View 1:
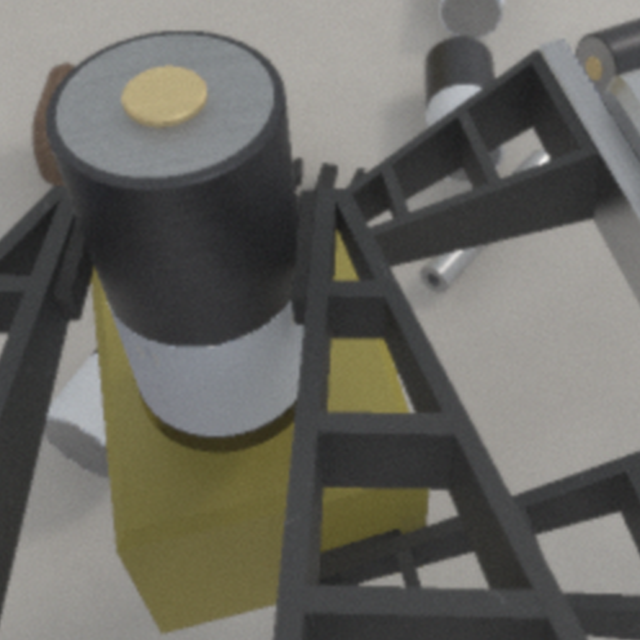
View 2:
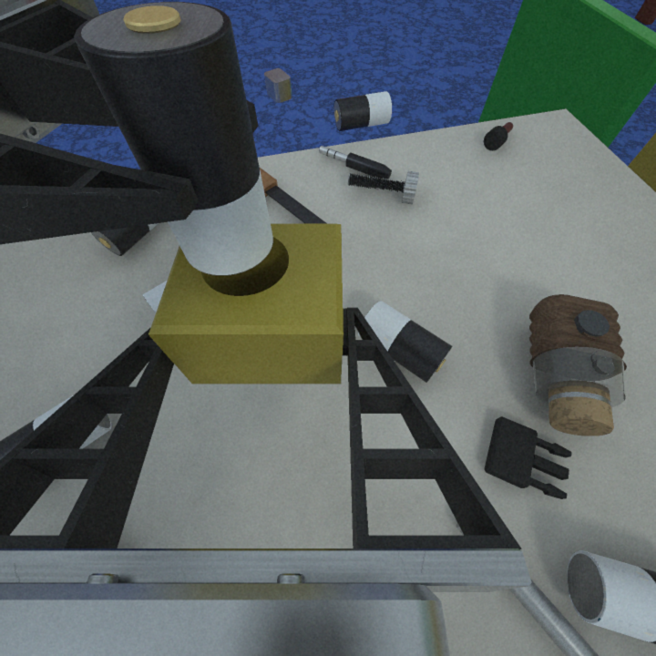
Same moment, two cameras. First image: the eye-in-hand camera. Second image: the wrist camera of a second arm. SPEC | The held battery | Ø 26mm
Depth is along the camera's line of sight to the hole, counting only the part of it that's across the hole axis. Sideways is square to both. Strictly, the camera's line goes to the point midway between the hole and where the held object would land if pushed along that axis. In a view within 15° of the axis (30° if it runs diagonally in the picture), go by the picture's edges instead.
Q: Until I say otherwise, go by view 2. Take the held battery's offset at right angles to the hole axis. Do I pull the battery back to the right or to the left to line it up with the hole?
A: right
